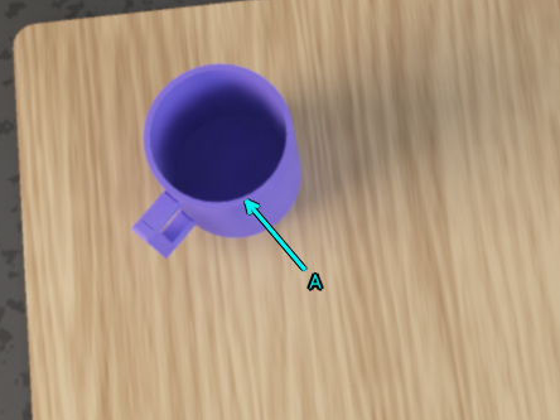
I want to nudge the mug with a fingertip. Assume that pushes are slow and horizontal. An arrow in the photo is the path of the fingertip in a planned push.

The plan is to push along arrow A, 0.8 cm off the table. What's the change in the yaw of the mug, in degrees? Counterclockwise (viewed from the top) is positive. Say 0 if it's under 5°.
0
